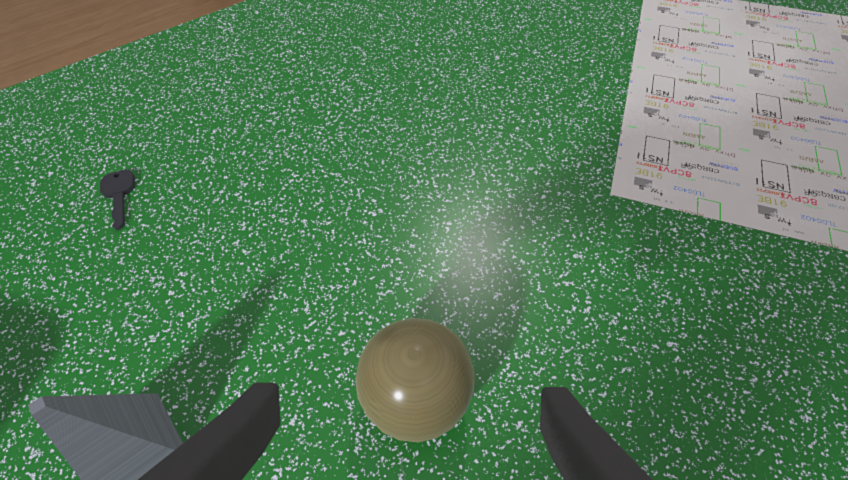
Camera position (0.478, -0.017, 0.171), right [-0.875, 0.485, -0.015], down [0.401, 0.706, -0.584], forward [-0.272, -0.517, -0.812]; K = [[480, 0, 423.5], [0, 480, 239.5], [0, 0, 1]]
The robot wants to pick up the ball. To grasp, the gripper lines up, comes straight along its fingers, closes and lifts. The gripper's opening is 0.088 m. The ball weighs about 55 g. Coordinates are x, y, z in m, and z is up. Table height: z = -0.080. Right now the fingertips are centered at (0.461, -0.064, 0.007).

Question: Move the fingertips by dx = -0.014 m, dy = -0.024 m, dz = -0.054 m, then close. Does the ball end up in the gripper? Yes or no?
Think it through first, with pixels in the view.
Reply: Open fingertips: (321, 380) and (512, 383)
Their height above the table: 0.033 m
Way in: clear.
The fingers overlap it by 0.021 m from their tips.
Width at the pads: 0.053 m
Once gripped, the pads press on it about 15° from head-on.
Weight: about 55 g
Center of mass: (415, 377)
The pads can hold that.
Answer: Yes

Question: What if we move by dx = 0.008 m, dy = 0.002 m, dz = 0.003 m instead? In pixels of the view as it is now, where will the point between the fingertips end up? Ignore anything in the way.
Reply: (388, 423)

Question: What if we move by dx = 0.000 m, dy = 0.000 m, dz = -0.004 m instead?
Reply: (409, 411)

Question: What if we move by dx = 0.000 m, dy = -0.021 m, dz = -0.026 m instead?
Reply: (387, 380)
